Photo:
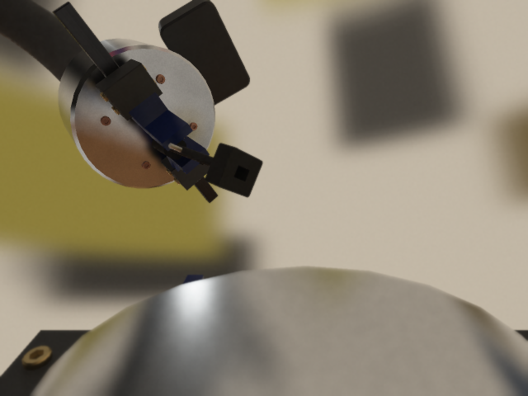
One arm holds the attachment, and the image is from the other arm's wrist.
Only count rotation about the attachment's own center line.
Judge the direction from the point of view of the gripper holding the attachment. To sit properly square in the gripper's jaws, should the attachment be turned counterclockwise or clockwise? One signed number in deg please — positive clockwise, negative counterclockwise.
-26

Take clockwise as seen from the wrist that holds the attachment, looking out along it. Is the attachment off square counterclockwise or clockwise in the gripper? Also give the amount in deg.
Clockwise, 26°

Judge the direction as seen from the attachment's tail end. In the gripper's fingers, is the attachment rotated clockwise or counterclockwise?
Clockwise
